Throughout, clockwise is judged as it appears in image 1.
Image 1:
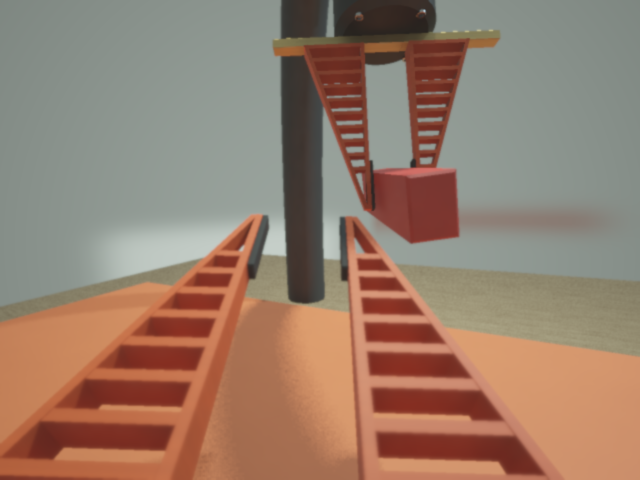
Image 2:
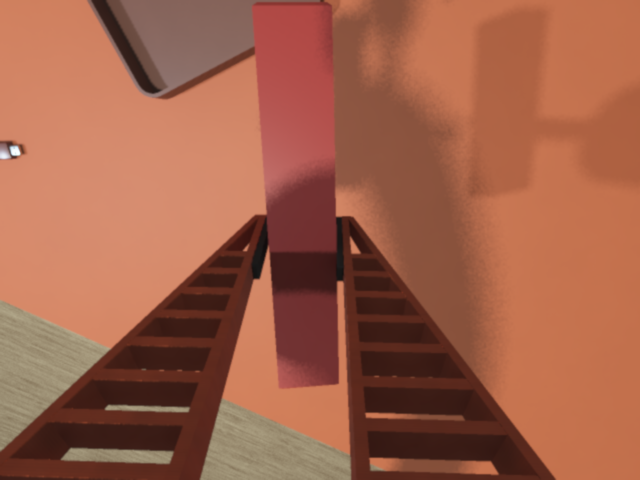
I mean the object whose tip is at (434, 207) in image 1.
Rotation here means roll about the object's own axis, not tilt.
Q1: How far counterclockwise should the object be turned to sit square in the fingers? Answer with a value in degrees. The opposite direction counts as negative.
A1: -6

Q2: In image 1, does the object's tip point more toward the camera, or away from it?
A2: Toward
